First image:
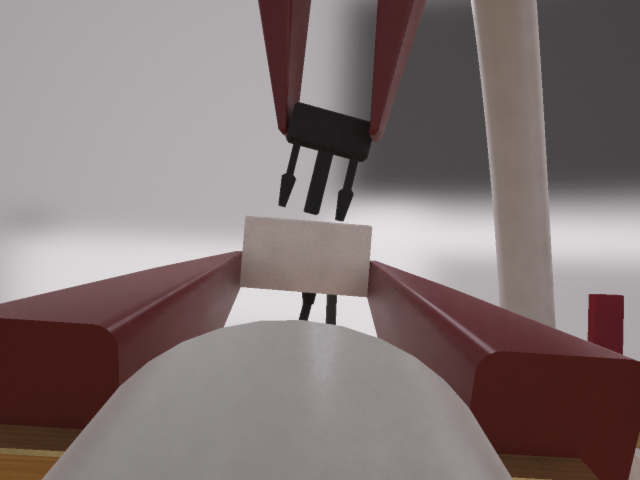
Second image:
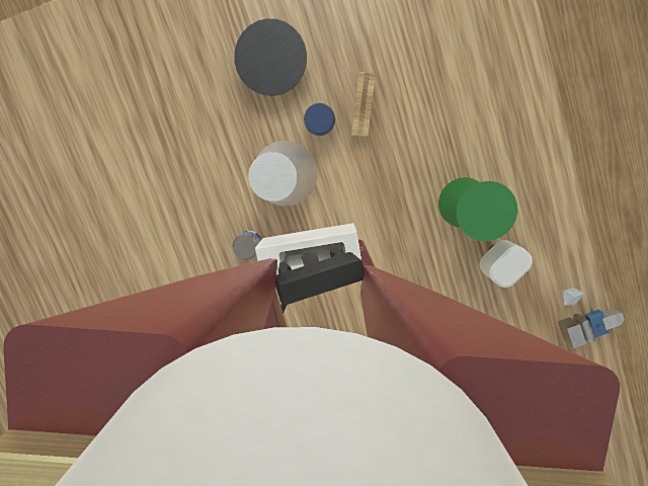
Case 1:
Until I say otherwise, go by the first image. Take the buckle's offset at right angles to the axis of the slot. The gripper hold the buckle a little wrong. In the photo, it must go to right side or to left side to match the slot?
Right side

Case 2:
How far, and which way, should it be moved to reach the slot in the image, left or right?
2 mm right

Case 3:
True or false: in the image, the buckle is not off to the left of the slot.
False

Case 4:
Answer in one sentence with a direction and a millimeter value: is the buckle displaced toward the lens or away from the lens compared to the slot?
It is displaced 2 mm toward the lens.

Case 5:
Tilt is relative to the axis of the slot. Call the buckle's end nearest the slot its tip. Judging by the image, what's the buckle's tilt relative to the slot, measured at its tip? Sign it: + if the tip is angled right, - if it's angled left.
-9°

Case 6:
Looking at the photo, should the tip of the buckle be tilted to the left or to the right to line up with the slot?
To the right.

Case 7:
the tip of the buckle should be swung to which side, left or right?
right
